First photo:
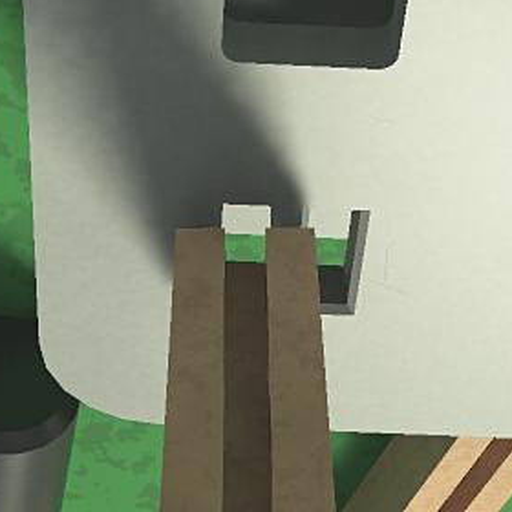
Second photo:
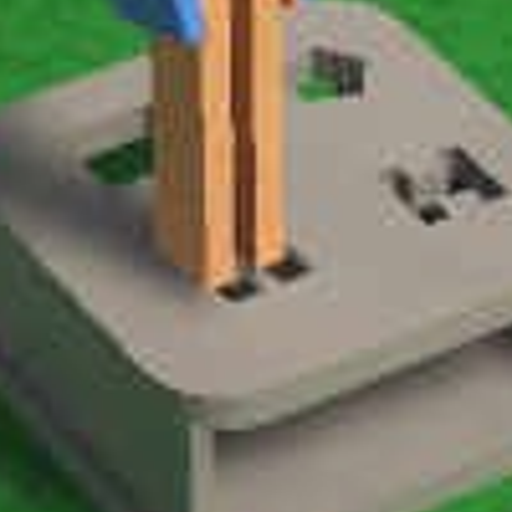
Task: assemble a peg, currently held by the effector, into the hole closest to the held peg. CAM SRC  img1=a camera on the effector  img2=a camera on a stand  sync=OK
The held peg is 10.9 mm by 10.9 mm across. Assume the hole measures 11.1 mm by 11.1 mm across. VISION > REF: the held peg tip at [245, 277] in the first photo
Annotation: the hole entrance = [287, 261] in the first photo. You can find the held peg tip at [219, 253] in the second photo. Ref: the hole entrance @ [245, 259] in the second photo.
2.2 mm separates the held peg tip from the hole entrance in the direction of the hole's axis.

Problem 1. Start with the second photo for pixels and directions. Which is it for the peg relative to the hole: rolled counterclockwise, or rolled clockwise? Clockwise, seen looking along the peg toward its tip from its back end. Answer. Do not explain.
Counterclockwise
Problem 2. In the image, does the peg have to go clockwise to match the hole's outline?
Yes.
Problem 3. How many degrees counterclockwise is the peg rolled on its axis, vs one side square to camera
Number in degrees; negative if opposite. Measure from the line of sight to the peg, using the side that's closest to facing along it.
34
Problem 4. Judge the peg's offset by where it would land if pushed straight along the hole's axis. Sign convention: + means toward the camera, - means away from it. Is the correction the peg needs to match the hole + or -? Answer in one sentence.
The correction is -.
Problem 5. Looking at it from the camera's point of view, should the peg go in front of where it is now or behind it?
behind
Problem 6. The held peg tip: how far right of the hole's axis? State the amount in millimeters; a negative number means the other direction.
-3
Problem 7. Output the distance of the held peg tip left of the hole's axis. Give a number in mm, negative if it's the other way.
3
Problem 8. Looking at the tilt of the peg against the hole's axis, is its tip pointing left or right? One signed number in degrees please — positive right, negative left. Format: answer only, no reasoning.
1
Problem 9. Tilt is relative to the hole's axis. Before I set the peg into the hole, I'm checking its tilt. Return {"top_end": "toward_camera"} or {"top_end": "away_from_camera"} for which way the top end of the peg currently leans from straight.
{"top_end": "away_from_camera"}
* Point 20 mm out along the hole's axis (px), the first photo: [293, 479]
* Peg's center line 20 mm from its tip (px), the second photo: [216, 114]
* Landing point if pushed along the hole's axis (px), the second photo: [219, 267]
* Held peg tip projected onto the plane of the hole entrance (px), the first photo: [245, 257]
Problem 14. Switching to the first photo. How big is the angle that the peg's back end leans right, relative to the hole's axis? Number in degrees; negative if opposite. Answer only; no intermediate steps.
1
